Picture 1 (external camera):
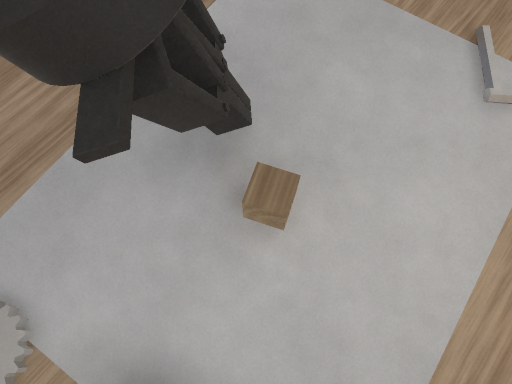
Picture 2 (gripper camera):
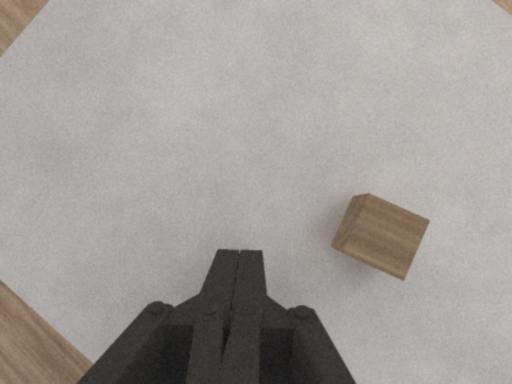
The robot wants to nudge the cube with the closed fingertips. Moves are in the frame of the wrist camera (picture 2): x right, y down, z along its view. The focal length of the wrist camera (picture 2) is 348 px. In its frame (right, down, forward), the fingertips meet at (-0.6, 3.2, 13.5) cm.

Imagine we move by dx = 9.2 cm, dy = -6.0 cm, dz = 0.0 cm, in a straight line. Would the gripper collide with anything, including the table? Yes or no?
Yes
